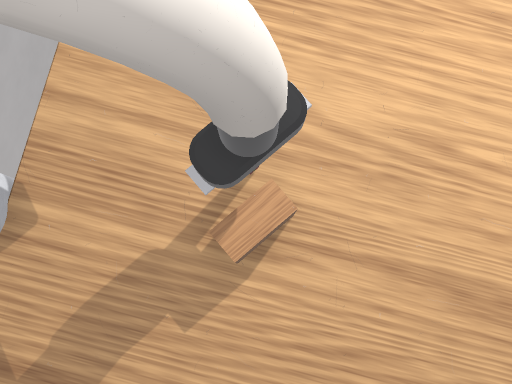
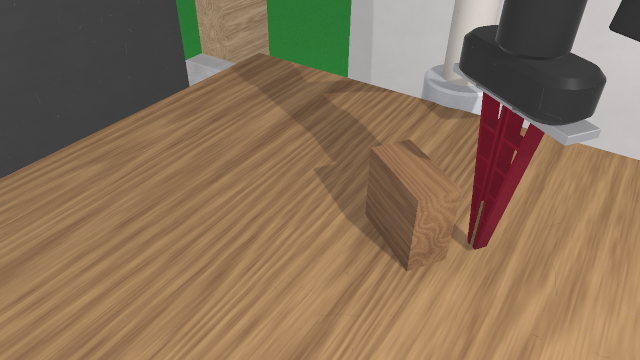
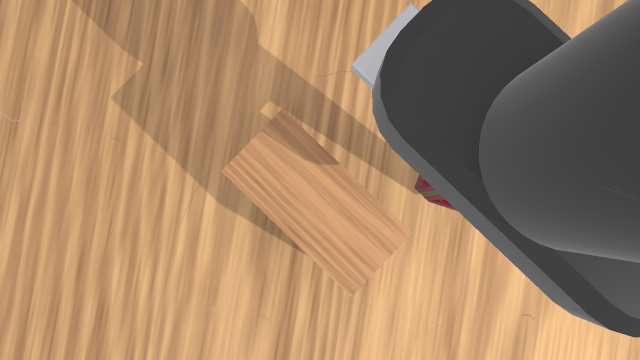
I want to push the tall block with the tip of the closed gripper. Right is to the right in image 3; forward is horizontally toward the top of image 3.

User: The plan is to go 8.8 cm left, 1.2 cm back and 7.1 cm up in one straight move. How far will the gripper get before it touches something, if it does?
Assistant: About 3.6 cm
